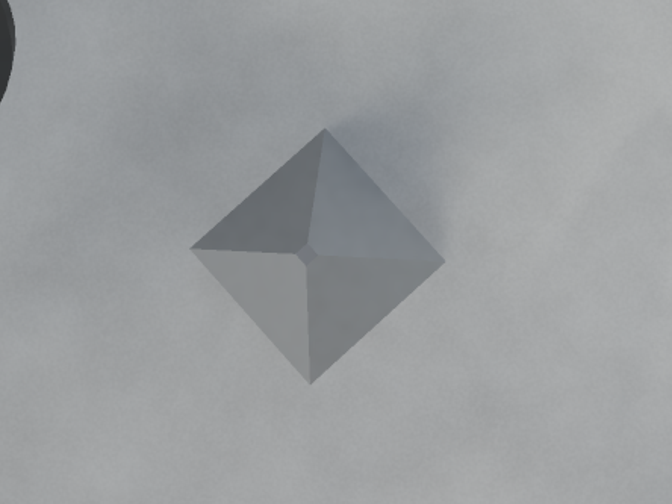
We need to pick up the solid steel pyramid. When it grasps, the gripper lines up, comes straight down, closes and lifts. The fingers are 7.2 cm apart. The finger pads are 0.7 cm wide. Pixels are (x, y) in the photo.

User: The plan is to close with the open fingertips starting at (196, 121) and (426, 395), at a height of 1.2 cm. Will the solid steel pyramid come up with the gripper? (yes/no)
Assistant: no
